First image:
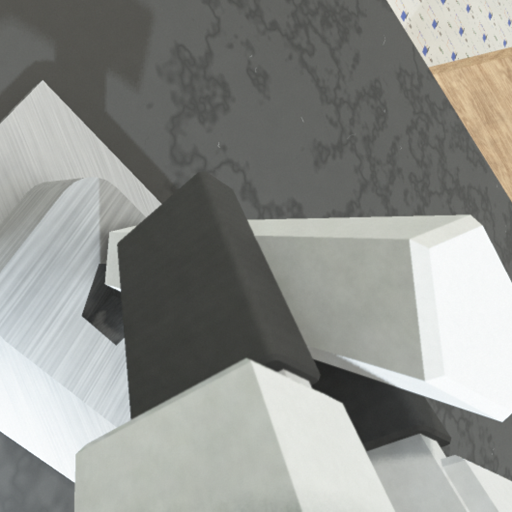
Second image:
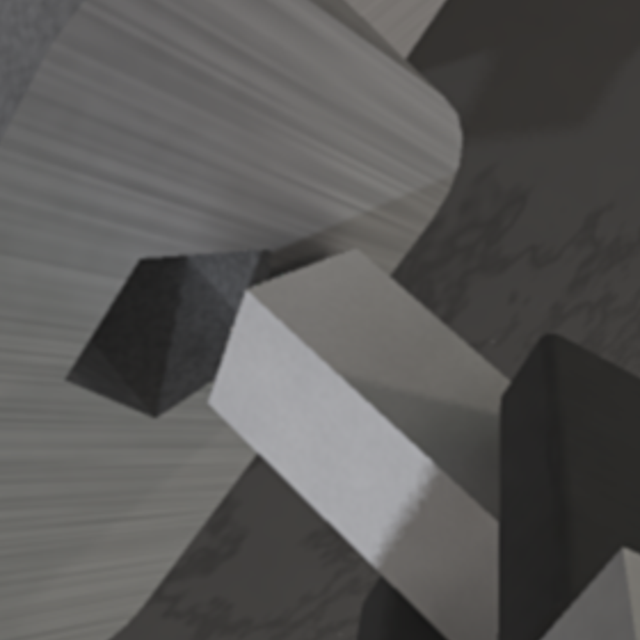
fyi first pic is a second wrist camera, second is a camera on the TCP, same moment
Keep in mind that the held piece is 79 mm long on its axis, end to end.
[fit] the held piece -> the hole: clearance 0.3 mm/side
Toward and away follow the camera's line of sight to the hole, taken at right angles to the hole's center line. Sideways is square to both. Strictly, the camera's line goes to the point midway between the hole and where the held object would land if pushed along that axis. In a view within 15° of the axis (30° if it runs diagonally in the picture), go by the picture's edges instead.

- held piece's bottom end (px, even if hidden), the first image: (135, 260)
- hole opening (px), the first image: (118, 299)
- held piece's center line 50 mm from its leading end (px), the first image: (274, 281)
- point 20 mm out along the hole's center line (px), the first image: (161, 318)
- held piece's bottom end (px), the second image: (290, 332)
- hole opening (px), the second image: (183, 333)
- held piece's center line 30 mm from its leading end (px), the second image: (477, 506)
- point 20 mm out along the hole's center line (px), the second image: (301, 471)
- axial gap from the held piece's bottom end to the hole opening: 2.3 mm
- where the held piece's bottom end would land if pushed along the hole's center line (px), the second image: (277, 318)
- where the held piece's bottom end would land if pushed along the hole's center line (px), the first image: (130, 259)
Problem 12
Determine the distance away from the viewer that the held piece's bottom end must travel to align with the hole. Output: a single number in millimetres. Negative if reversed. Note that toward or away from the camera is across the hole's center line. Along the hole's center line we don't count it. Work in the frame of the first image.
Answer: -0.4
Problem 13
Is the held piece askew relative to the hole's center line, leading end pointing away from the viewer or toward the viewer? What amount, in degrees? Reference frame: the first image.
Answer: away, 5.0°
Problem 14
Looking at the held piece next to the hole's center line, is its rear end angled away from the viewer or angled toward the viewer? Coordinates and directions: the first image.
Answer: toward
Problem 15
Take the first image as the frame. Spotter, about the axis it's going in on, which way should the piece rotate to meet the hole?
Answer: Clockwise
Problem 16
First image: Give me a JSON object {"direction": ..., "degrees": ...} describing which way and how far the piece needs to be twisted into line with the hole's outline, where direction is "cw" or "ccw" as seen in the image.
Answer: {"direction": "cw", "degrees": 14.4}
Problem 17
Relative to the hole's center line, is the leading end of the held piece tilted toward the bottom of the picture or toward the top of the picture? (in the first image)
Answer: down
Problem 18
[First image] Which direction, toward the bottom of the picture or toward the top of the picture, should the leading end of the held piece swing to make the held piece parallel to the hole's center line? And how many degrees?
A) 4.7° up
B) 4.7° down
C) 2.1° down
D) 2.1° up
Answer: D
